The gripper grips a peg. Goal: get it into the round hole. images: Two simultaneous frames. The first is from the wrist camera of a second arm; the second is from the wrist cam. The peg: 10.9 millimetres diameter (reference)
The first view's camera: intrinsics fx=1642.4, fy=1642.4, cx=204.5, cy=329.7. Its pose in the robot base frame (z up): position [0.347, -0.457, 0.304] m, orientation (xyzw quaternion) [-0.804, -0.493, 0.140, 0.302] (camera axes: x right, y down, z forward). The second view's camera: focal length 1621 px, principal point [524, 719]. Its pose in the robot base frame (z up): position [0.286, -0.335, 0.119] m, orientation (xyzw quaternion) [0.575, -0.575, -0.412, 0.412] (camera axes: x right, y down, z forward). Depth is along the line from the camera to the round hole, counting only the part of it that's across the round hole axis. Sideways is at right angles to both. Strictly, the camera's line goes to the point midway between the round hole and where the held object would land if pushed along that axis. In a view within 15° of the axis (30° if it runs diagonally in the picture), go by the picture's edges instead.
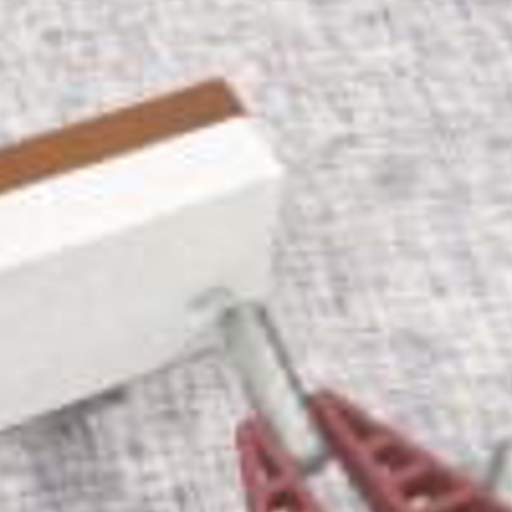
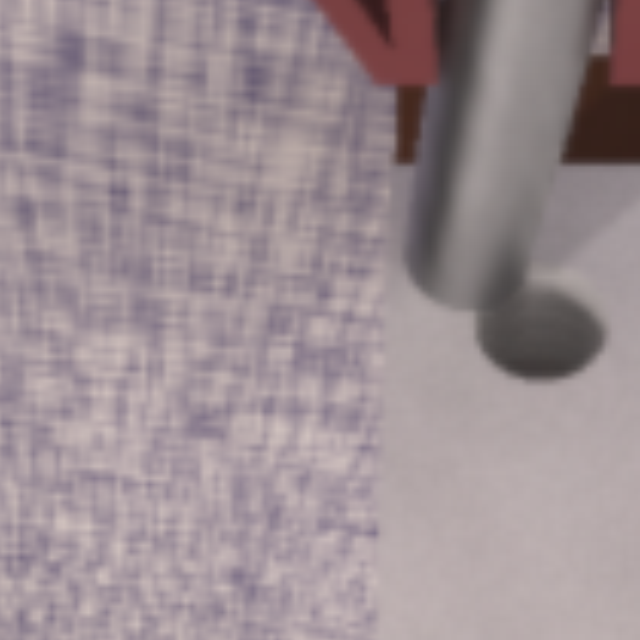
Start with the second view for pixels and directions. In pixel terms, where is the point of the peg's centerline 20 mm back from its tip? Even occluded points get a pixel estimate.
[497, 113]
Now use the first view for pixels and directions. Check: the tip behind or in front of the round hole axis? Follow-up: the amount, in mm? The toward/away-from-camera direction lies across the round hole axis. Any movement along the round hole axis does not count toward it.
7.4 mm behind
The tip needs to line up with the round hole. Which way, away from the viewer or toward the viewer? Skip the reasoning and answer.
toward
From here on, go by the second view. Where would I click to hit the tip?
[464, 265]
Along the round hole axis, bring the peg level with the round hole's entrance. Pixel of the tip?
[464, 271]
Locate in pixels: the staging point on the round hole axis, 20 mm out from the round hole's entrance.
[544, 172]
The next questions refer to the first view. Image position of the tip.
[237, 312]
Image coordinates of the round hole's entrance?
[210, 304]
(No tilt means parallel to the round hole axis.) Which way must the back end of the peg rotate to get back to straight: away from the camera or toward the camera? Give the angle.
Away from the camera, 4°
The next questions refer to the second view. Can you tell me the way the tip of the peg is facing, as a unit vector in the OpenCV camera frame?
[-0.16, 0.31, 0.94]
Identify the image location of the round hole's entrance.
[541, 321]
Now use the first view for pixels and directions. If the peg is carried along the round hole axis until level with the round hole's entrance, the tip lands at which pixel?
[235, 309]
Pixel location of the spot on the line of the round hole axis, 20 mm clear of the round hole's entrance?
[257, 374]
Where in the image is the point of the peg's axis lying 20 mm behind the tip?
[271, 384]
